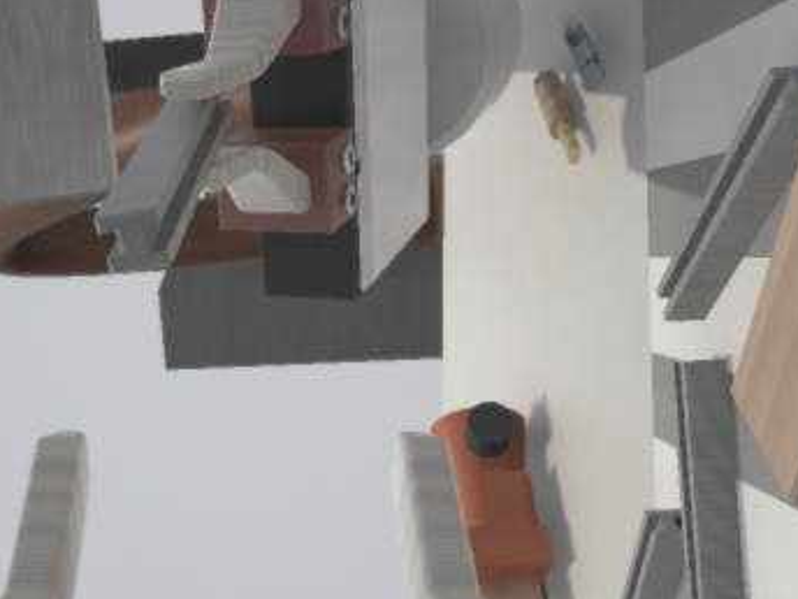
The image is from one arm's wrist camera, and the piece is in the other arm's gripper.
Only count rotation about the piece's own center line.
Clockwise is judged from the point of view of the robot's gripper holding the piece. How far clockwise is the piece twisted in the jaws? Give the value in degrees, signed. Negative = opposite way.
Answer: 7

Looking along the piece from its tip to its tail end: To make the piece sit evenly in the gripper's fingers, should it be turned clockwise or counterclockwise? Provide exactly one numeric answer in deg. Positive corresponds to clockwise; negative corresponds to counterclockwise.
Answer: 7
